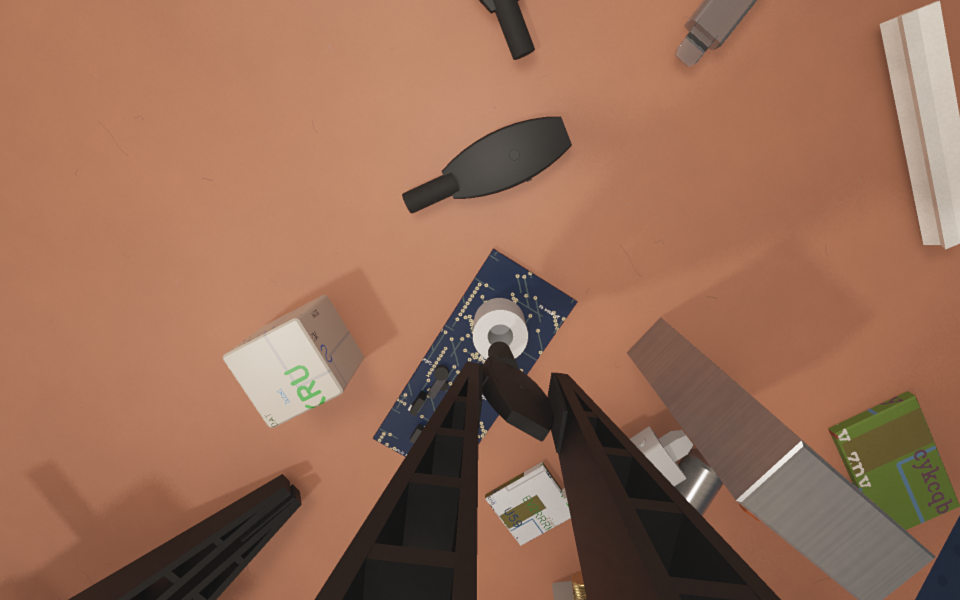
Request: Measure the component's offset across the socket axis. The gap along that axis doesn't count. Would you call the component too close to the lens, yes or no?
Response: No
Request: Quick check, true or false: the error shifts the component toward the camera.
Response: False
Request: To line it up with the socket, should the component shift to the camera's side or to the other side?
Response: the camera's side
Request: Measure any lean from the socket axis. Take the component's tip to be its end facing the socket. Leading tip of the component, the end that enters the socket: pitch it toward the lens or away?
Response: Toward the lens
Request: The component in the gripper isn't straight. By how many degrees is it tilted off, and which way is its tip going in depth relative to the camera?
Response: 3°, tip away from the camera
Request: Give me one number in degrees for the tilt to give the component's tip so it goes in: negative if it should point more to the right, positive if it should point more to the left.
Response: -5°
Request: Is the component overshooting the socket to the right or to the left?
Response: left
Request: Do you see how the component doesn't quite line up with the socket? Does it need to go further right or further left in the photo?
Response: It needs to go further right.
